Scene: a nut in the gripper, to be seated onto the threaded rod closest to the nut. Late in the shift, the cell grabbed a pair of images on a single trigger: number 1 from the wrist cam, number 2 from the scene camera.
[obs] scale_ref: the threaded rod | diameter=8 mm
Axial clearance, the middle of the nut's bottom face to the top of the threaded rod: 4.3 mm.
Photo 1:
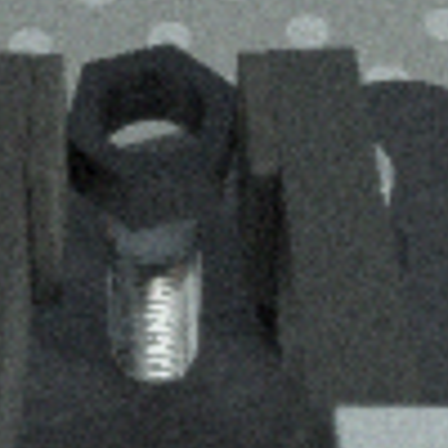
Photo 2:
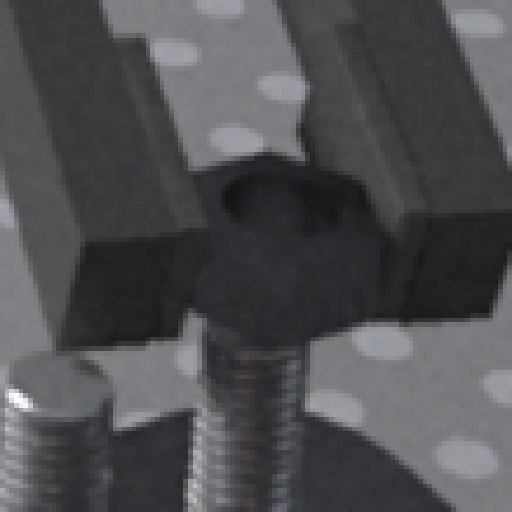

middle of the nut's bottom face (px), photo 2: (275, 290)
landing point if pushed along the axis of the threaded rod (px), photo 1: (152, 193)
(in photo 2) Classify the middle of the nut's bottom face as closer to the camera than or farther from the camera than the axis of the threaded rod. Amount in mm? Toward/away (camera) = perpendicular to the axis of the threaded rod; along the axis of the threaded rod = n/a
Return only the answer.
3 mm closer
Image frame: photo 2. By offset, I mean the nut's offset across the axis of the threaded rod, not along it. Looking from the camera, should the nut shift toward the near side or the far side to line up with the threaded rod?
Far side
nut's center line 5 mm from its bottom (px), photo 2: (280, 228)
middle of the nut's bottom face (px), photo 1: (151, 162)
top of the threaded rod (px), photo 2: (257, 320)
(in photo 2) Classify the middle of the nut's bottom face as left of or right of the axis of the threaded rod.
right
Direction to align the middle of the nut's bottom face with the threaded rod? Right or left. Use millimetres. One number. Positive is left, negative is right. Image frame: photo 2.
1
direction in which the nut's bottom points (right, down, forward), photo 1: [0.02, 0.59, 0.81]
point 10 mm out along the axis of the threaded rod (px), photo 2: (266, 196)
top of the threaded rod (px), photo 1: (152, 221)
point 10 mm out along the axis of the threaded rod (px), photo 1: (151, 149)
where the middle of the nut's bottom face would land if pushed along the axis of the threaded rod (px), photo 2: (271, 344)
